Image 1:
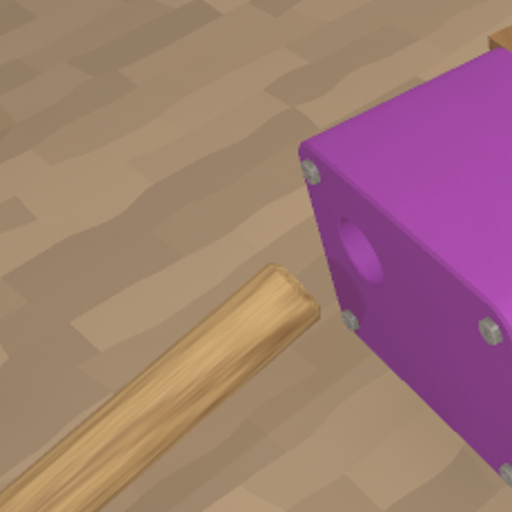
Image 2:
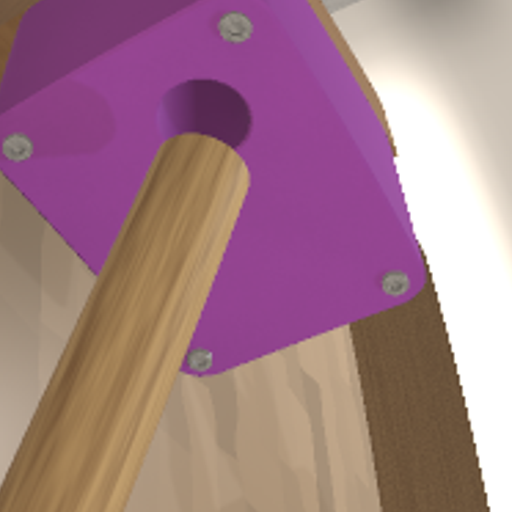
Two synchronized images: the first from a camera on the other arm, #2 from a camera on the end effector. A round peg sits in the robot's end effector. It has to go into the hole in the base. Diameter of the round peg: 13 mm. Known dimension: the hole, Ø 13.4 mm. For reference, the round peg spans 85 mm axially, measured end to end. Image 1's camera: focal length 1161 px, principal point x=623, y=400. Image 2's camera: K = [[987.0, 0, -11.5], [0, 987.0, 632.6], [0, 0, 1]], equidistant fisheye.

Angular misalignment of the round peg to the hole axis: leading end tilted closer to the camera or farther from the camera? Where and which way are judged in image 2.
closer
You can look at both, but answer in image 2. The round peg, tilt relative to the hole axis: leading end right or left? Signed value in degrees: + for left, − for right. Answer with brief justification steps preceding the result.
Leading end at x=205, y=164
50 mm back along its center line: x=79, y=459
If it were straight, that would be at x=207, y=433
The difference has a component of 131.5 px left
At about 9.64 px/mm, that's 131.5 / 9.64 = 13.6 mm
Its back end leans asin(13.6 / 50) = 16° that way, so its leading end points right
=> -16
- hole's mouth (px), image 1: x=360, y=252
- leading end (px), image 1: x=300, y=285
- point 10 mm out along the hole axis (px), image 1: x=312, y=279
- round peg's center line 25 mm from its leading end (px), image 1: x=189, y=381
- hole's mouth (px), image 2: x=203, y=120
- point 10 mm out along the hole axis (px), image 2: x=204, y=155
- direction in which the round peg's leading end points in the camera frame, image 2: [0.38, -0.88, 0.29]
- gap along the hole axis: 12.3 mm
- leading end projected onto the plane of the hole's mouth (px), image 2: x=203, y=120
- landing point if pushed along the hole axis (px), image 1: x=360, y=252
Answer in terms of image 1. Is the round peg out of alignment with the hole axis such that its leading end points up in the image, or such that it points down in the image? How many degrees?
12° up
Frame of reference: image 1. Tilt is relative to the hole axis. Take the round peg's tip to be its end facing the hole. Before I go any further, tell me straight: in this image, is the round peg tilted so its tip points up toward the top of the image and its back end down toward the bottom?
Yes
